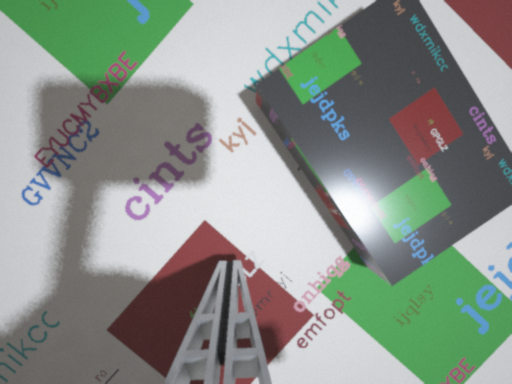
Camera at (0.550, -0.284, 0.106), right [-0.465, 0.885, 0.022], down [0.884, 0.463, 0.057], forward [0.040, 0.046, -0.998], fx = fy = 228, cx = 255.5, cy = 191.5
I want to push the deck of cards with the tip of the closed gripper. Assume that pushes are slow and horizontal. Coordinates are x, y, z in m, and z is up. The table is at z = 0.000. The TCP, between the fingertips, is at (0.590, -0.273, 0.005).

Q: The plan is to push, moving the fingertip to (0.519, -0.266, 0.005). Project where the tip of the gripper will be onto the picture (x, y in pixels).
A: (320, 134)

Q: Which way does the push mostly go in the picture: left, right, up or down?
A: up

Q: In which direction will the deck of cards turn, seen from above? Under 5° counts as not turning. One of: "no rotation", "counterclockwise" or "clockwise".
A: clockwise
